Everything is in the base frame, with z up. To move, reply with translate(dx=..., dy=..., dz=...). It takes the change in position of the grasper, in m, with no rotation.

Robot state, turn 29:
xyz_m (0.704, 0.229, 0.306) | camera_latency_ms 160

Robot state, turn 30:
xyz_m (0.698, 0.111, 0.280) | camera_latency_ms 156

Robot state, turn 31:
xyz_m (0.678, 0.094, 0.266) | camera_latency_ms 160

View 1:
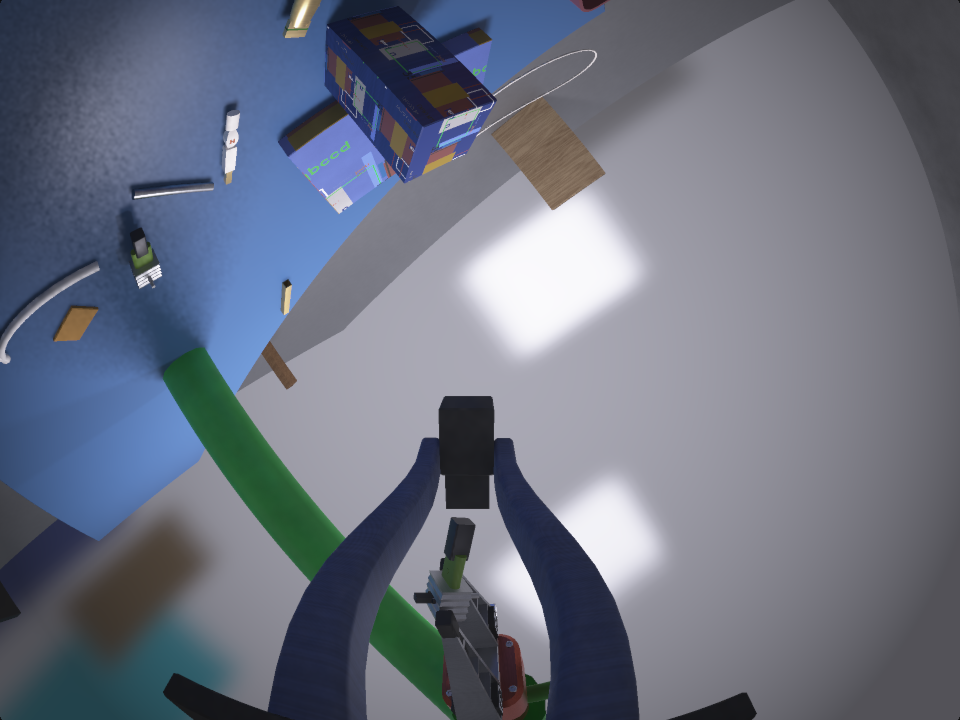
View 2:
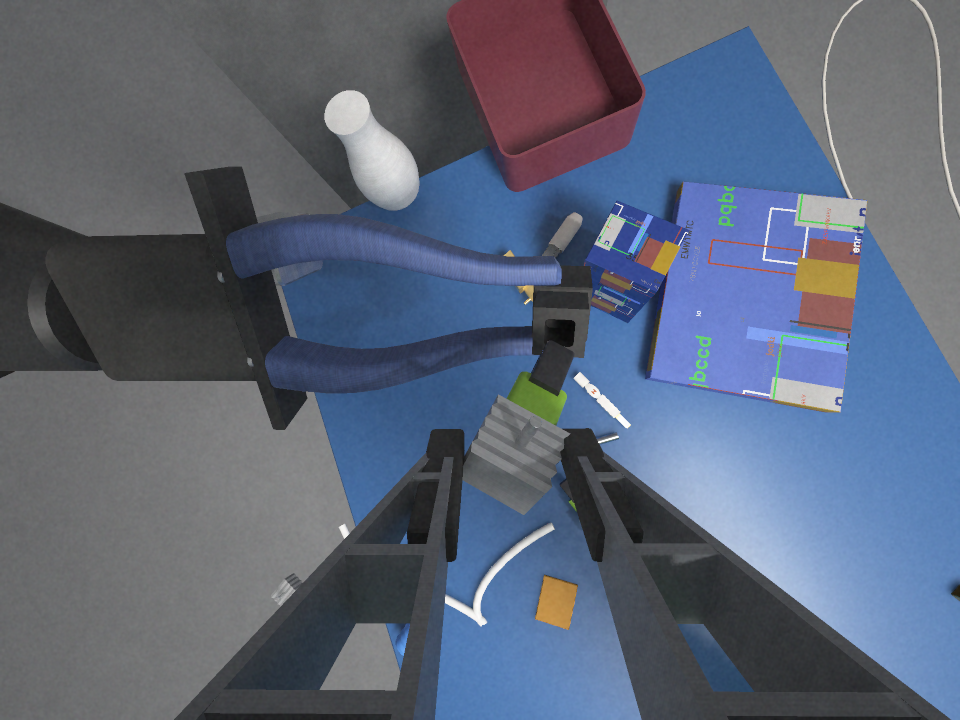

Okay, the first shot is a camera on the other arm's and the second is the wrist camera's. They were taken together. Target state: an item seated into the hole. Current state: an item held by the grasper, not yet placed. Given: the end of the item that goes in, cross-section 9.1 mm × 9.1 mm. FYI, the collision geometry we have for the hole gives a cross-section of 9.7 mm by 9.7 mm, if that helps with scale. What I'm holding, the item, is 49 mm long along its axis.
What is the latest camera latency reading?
160 ms
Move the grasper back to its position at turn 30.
translate(dx=0.020, dy=0.017, dz=0.014)
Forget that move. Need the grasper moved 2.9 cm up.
translate(dx=0.000, dy=0.000, dz=0.029)
